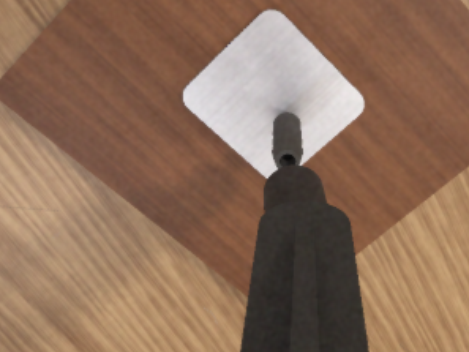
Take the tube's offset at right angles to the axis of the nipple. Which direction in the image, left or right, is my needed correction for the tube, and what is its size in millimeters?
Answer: Left, 1.2 mm
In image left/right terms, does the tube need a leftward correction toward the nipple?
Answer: Yes
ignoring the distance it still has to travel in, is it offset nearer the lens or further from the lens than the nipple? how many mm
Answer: further from the lens, 2.2 mm
